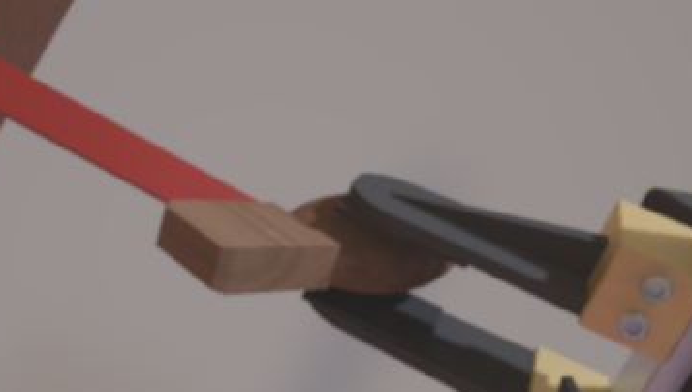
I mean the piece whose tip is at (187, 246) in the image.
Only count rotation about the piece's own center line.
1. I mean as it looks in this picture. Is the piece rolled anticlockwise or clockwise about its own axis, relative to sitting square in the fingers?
Anticlockwise
